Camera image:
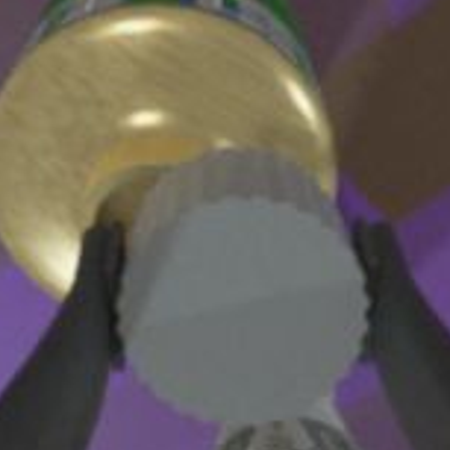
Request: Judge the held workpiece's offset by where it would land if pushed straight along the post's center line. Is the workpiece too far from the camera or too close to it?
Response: Too close to the camera, by 4.1 mm.
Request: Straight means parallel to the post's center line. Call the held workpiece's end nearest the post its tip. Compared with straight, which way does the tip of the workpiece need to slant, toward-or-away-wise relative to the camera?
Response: Toward the camera
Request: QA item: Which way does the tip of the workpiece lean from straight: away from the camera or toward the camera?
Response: The tip leans 7° away from the camera.
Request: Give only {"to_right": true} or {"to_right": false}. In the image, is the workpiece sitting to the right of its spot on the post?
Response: {"to_right": true}
